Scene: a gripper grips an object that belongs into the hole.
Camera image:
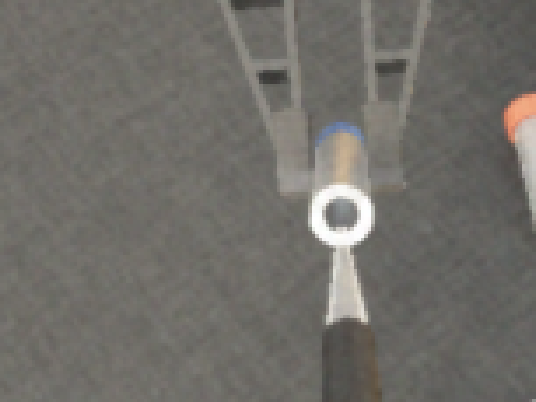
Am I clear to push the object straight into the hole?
No. Tilt the object's back end 4° toward the viewer, pivoting on its tip. Then slide it straight in.
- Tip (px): (341, 229)
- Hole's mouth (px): (341, 215)
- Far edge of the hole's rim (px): (341, 234)
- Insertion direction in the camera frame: [-0.03, -0.45, 0.89]
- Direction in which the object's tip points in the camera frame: [-0.05, -0.51, 0.86]
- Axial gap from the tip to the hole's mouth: 11 mm
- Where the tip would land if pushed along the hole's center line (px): (341, 213)
